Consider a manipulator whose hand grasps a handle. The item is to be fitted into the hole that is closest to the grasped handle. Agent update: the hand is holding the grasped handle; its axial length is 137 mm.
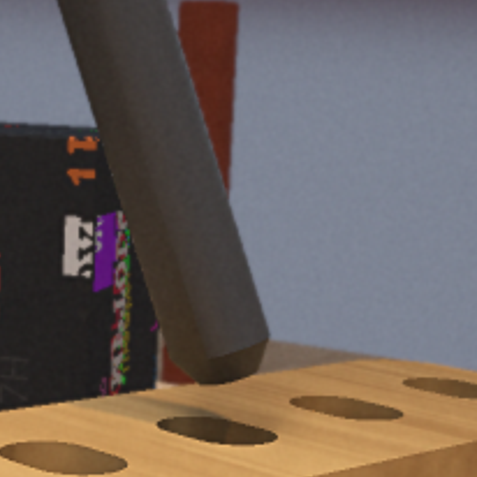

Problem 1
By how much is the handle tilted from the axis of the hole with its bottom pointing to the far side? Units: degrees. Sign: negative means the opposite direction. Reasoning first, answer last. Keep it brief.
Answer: If it were straight, the handle would be seen about 79° from end-on
It's seen about 80° from end-on
Its top leans 80 - 79 = 1° to the far side, so its bottom points to the near side
=> -1

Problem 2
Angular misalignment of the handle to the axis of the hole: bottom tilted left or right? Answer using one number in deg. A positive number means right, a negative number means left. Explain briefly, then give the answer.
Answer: Bottom at (228, 377)
30 mm back along its center line: (157, 150)
If it were straight, that would be at (241, 139)
The difference has a component of 82.9 px left
At about 8.04 px/mm, that's 82.9 / 8.04 = 10.3 mm
Its top leans asin(10.3 / 30) = 20° that way, so its bottom points right
=> 20

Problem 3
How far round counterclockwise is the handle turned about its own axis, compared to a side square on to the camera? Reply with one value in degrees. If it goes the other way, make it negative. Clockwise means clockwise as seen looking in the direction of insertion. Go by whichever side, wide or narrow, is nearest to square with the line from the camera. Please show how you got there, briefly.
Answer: Across its bottom, its midline runs from (209, 385) to (247, 368)
Square to the camera, that would run from (205, 384) to (252, 369)
So it's rolled about 32° counterclockwise
=> 32

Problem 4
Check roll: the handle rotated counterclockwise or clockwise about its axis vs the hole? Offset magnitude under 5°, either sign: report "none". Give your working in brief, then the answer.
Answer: Across its bottom, its midline runs from (209, 385) to (247, 368)
Matched to the hole, that would run from (212, 385) to (244, 369)
So it's rolled about 11° clockwise
=> clockwise

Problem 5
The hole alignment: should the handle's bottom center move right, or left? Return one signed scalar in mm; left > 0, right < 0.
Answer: 1.2

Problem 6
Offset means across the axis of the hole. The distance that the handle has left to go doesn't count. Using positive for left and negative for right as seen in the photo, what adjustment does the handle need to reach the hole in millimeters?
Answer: +1.2 mm
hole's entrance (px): (216, 430)
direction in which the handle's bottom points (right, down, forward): [0.30, 0.95, 0.09]
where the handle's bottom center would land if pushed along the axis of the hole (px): (226, 428)
